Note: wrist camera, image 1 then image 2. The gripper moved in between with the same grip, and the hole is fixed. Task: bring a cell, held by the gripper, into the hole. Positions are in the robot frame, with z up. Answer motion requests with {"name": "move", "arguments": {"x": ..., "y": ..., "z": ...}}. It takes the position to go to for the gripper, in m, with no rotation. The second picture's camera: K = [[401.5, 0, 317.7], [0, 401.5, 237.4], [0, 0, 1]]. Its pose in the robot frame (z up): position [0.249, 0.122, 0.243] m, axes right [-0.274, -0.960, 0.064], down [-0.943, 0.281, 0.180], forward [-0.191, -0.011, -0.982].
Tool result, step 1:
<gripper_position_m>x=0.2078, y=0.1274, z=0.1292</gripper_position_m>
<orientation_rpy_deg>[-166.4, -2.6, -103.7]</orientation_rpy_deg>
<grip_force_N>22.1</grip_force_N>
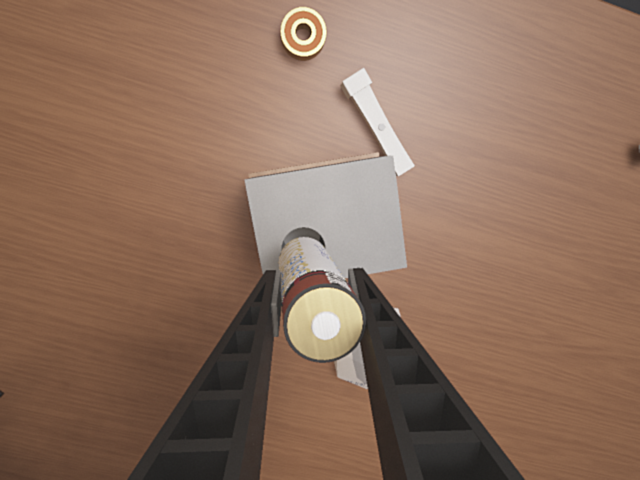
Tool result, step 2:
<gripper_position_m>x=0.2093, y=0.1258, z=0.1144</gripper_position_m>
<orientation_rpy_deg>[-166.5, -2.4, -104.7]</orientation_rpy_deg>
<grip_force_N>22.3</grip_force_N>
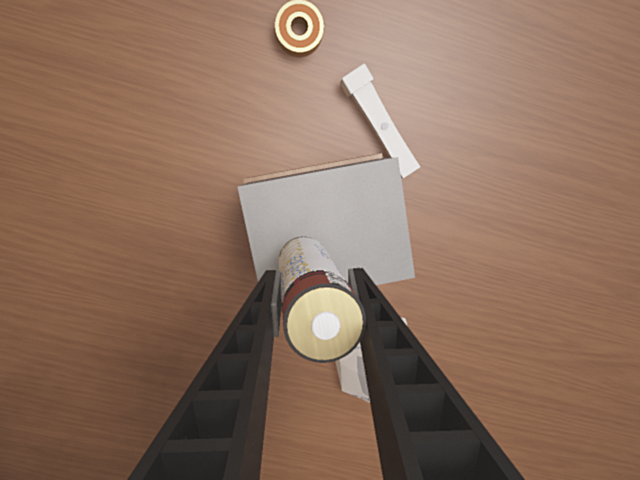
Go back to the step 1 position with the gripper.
{"name": "move", "arguments": {"x": 0.2078, "y": 0.1274, "z": 0.1292}}
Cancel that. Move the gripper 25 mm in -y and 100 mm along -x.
{"name": "move", "arguments": {"x": 0.1093, "y": 0.1008, "z": 0.1144}}
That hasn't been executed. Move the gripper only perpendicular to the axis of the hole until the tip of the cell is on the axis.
{"name": "move", "arguments": {"x": 0.2075, "y": 0.1264, "z": 0.1144}}
